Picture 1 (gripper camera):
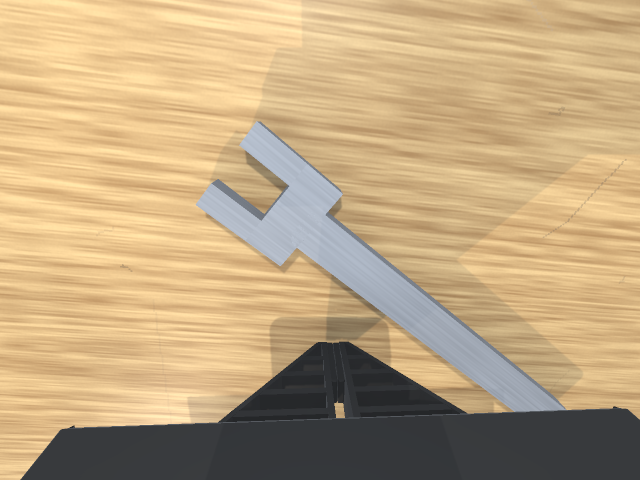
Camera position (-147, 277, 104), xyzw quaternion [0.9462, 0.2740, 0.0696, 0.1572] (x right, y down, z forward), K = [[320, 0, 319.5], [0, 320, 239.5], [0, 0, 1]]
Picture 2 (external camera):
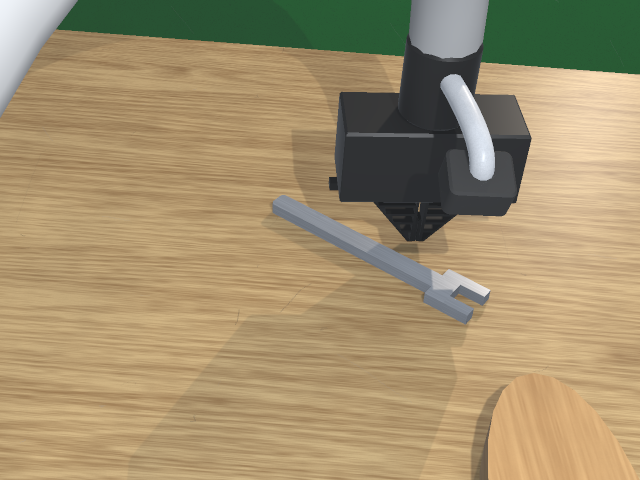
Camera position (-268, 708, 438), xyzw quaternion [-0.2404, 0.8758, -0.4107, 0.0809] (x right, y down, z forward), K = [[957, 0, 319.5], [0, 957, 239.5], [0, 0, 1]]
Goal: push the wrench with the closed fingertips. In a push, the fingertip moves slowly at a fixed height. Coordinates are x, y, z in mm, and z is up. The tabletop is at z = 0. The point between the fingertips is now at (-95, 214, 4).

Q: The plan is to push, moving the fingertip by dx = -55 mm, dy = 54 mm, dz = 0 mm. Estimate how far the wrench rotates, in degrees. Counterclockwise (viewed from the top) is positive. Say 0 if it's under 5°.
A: -20

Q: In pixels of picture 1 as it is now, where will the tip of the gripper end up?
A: (279, 147)

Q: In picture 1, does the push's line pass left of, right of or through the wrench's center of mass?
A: Left of it

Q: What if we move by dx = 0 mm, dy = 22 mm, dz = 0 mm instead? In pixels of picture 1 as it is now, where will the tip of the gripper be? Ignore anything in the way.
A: (364, 309)

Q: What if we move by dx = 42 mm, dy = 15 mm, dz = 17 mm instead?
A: (462, 405)
